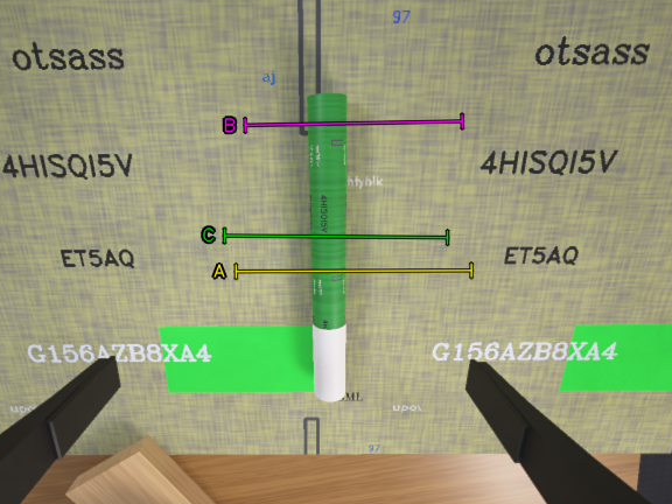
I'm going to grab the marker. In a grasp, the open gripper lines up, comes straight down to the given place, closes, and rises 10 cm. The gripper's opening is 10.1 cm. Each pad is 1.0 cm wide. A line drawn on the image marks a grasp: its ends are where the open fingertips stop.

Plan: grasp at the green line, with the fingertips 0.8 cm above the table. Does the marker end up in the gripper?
Yes
